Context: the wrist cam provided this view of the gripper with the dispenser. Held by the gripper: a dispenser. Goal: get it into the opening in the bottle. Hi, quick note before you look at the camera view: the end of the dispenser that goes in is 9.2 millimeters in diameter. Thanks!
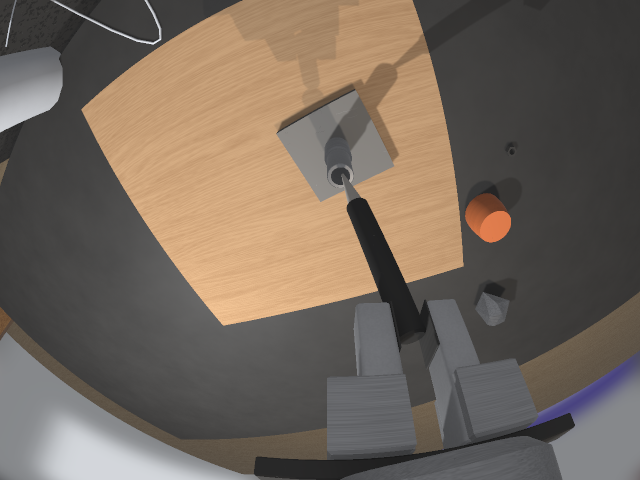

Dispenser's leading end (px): (342, 174)
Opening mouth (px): (340, 176)
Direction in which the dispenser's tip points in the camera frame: [-0.20, -0.71, 0.68]
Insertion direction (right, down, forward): [0.01, -0.57, 0.82]
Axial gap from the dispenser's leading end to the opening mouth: 0.13 cm
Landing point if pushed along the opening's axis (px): (342, 174)
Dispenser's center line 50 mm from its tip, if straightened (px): (348, 214)

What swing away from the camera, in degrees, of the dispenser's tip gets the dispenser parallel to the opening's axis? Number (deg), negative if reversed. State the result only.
14

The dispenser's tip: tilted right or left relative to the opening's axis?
Left

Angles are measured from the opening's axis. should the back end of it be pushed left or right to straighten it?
left

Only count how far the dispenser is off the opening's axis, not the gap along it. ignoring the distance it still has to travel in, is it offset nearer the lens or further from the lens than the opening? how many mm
nearer the lens, 1.3 mm

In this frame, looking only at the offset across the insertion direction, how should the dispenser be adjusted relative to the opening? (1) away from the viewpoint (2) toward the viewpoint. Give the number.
1
